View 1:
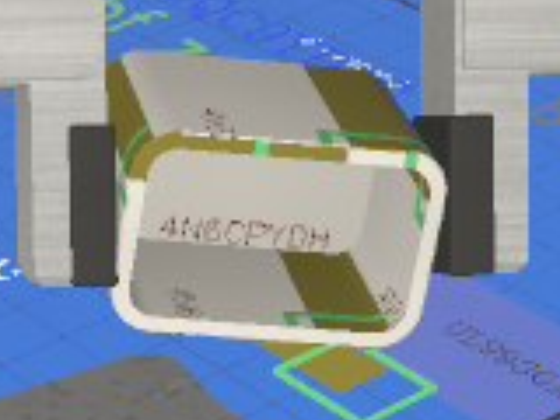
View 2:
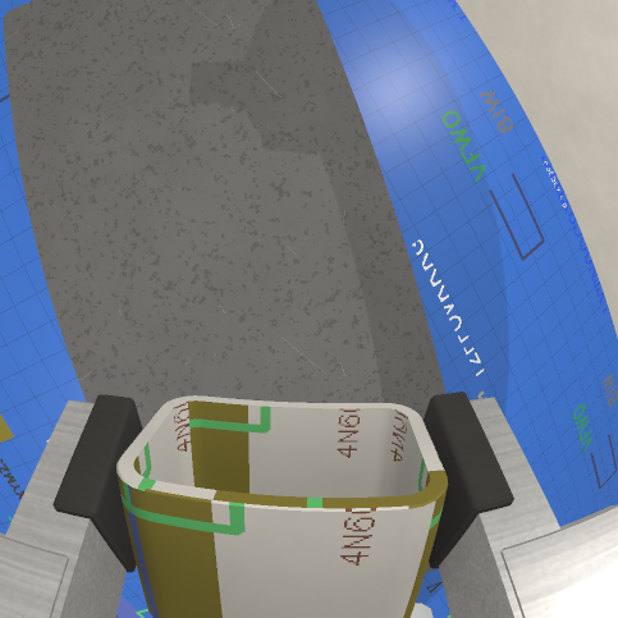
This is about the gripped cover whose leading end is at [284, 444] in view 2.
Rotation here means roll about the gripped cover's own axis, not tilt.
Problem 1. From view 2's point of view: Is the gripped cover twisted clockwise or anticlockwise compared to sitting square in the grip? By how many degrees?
6 degrees clockwise

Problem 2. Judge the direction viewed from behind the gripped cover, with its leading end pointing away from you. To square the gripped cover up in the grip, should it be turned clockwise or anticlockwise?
clockwise

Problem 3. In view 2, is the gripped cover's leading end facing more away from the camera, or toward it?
toward

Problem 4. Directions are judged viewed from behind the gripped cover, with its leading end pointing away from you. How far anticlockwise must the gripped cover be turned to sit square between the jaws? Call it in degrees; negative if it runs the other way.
-6
